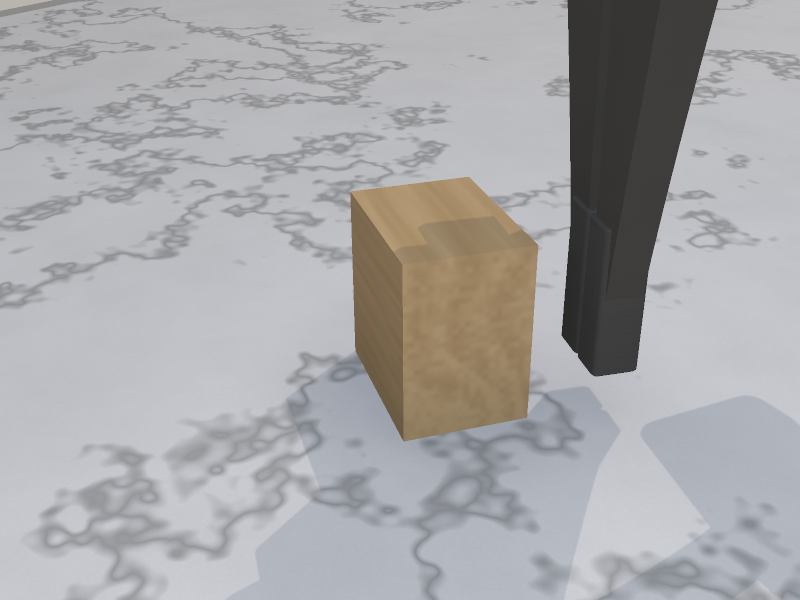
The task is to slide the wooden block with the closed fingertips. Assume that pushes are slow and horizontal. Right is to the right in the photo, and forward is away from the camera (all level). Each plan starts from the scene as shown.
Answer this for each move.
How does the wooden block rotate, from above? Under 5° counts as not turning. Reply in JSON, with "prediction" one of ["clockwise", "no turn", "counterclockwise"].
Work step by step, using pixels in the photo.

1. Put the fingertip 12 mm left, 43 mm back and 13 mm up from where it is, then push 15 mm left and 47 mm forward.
Center of mass: [437, 303]
Path: [580, 401] to [496, 301]
Looking along the push, its line passes 14 mm right of the center of mass.
Pushing on the right turns it counterclockwise.
Answer: {"prediction": "counterclockwise"}

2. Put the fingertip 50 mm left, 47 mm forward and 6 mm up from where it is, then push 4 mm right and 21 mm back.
Center of mass: [437, 303]
Path: [406, 255] to [422, 287]
The line of the push goes through the center of mass.
That leaves almost no lever to turn it.
Answer: {"prediction": "no turn"}

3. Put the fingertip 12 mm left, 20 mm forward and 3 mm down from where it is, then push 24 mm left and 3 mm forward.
Center of mass: [437, 303]
Path: [542, 323] to [456, 318]
Looking along the push, its line passes 17 mm right of the center of mass.
Pushing on the right turns it counterclockwise.
Answer: {"prediction": "counterclockwise"}

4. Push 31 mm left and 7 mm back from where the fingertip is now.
Center of mass: [437, 303]
Path: [597, 352] to [484, 368]
Looking along the push, its line passes 17 mm left of the center of mass.
Pushing on the left turns it clockwise.
Answer: {"prediction": "clockwise"}

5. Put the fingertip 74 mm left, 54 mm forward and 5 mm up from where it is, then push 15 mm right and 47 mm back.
Center of mass: [437, 303]
Path: [329, 248] to [374, 324]
Looking along the push, its line passes 16 mm right of the center of mass.
Pushing on the right turns it counterclockwise.
Answer: {"prediction": "counterclockwise"}
